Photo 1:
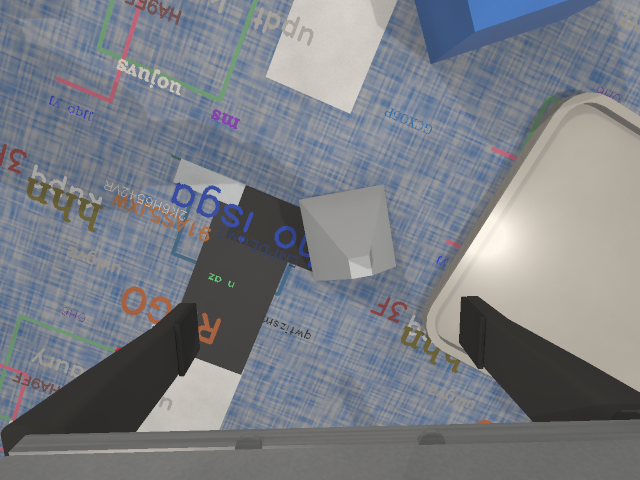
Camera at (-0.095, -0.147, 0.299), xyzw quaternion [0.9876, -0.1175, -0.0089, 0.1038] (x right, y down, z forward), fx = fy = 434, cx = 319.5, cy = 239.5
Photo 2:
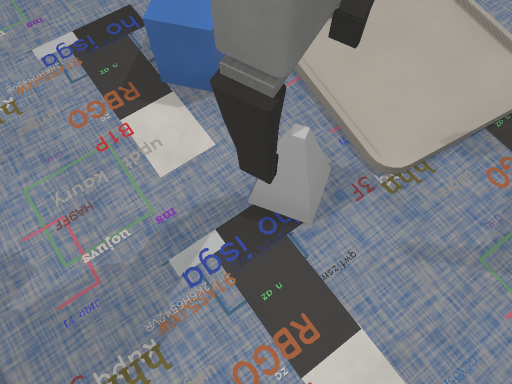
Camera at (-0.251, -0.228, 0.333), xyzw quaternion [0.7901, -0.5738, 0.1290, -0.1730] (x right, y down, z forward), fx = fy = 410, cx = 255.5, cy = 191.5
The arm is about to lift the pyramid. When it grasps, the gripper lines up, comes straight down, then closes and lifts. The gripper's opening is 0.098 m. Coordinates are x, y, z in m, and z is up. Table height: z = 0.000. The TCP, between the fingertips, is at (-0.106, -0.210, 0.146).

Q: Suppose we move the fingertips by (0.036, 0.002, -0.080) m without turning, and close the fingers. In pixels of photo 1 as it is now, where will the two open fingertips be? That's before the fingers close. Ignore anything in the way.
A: (299, 249) and (476, 245)

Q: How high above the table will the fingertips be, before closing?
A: 0.065 m

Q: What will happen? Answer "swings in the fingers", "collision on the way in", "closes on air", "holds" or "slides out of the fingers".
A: holds

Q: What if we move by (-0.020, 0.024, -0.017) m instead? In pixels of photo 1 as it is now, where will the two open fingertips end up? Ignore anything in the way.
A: (144, 265) and (387, 259)

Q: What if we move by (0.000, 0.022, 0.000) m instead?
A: (181, 271) and (449, 265)

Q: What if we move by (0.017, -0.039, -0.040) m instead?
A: (277, 358) and (480, 353)
